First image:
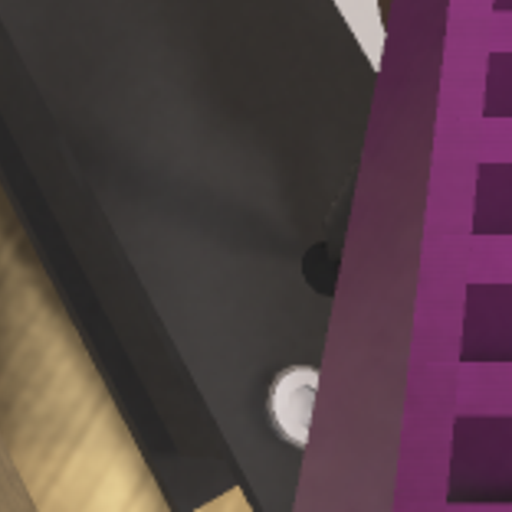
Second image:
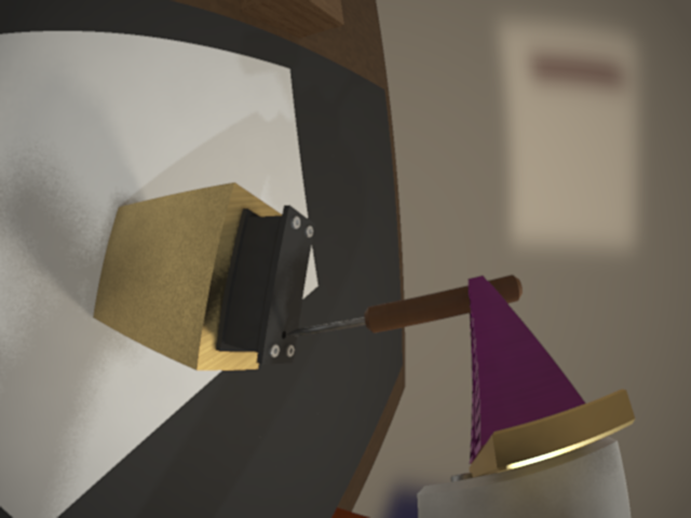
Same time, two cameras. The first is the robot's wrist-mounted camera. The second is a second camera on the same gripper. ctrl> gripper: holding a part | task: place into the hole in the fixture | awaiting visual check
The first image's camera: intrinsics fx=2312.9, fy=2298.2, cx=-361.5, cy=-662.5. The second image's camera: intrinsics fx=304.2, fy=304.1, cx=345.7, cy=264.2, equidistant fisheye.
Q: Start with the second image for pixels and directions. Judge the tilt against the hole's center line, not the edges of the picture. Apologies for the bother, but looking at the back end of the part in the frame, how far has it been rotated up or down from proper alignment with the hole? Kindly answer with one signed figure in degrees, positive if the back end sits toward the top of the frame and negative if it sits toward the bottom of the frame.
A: +17°

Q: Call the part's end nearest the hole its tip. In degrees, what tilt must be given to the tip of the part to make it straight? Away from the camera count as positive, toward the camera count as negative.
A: +5°

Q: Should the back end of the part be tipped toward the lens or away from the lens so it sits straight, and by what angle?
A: Toward the lens, 5°

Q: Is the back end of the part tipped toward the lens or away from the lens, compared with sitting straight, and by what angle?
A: Away from the lens, 5°
